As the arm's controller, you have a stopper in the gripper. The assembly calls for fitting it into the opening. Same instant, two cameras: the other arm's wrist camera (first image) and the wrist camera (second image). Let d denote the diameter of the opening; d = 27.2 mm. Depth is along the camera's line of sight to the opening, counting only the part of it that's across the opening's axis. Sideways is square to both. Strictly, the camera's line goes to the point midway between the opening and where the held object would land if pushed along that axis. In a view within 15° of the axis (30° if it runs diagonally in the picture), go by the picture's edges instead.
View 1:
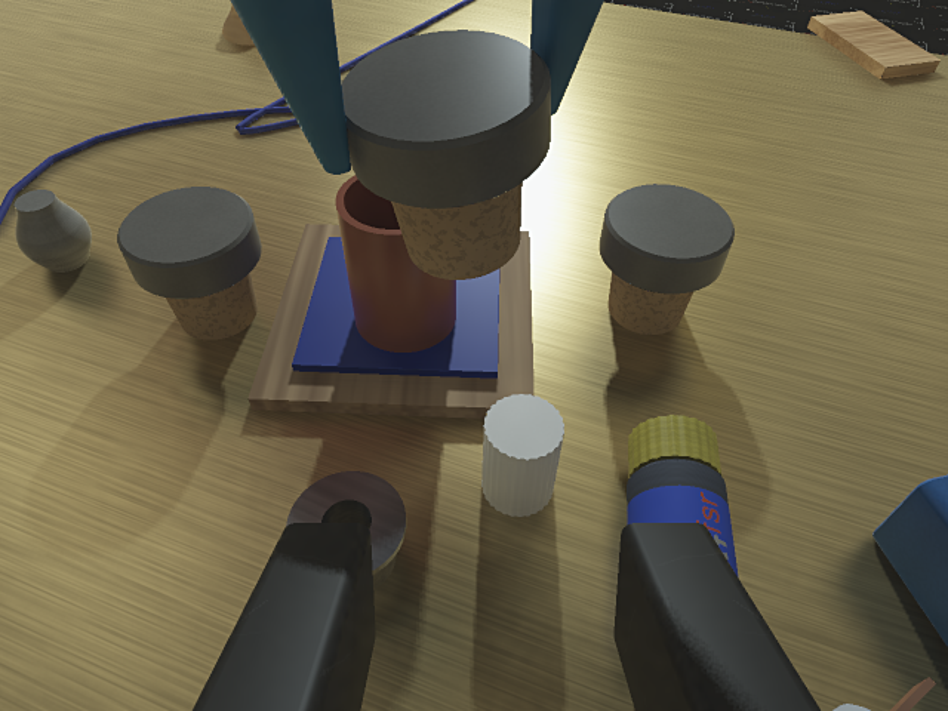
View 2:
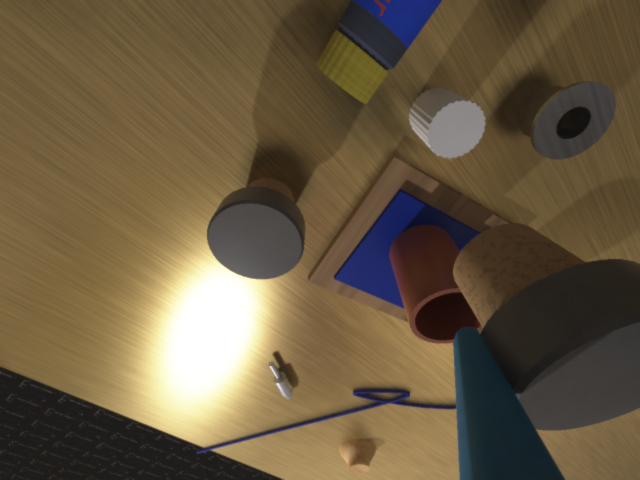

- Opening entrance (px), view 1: (395, 197)
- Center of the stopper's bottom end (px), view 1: (463, 239)
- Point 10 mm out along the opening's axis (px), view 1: (392, 164)
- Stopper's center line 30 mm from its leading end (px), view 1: (445, 114)
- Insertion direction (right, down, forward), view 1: [-0.01, 0.67, 0.74]
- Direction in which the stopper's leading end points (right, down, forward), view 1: [0.09, 0.62, 0.78]
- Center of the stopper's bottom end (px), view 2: (495, 260)
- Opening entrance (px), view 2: (450, 317)
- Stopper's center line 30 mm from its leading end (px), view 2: (583, 351)
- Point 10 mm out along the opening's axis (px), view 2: (460, 339)
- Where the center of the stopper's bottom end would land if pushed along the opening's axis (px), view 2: (476, 234)
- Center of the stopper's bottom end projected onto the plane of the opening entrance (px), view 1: (463, 285)
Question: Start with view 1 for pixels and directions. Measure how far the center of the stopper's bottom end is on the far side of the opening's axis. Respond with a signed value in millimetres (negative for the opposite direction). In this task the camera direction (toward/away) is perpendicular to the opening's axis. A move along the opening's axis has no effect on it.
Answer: -35.4
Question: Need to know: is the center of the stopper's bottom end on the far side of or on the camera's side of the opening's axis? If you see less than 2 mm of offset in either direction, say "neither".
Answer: Camera's side
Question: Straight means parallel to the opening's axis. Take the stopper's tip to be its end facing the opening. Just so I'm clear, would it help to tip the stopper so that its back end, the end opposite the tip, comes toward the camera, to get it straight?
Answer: No
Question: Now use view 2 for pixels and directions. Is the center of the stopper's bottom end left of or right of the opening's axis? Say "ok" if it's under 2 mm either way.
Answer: Right
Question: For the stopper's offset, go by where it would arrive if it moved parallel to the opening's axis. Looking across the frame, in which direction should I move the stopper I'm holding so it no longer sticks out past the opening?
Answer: To the left.
